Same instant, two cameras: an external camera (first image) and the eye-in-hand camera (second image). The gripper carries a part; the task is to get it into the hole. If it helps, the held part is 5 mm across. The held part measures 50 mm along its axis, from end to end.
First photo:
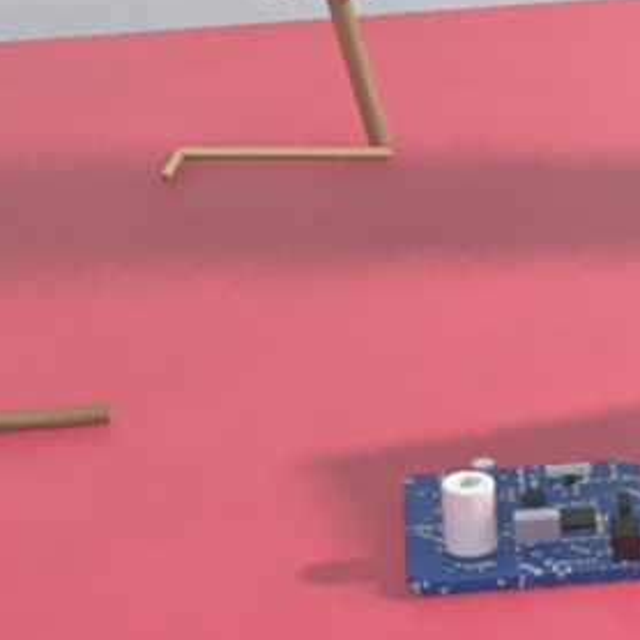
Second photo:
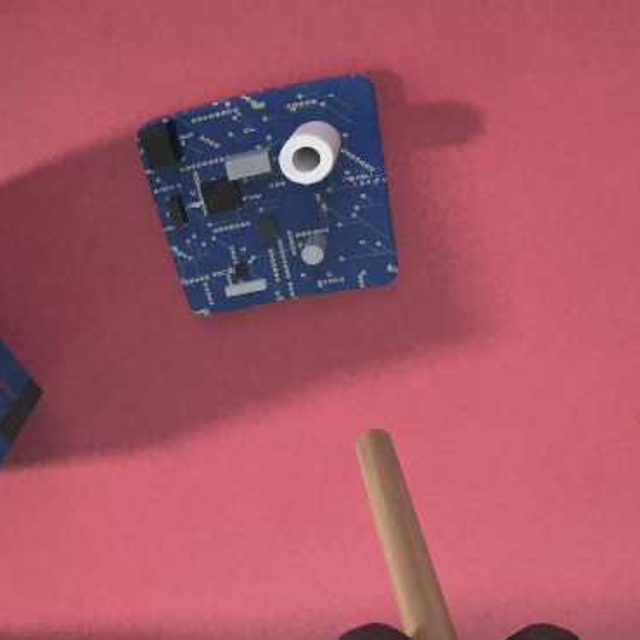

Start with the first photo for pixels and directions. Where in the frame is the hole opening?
(467, 481)
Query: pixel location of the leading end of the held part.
(380, 142)
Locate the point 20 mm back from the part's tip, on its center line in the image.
(355, 56)
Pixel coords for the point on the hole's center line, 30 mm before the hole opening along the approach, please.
(458, 357)
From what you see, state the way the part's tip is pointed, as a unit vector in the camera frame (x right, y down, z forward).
[0.20, 0.88, 0.43]
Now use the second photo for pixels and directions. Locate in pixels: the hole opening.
(306, 159)
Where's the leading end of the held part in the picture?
(373, 443)
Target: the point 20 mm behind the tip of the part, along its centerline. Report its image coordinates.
(405, 550)
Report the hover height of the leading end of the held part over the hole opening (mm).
72.3 mm
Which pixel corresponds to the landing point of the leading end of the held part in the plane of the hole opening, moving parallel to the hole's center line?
(384, 244)
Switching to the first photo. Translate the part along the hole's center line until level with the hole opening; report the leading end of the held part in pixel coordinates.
(403, 443)
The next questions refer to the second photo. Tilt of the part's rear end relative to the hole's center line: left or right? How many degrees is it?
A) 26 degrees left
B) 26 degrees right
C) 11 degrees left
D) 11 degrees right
D
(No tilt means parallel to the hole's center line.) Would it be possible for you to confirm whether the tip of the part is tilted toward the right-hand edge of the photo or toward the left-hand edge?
It is tilted toward the left-hand edge.
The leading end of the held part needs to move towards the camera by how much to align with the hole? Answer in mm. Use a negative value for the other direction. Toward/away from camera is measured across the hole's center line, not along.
16.4
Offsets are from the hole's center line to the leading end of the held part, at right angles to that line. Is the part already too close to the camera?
No
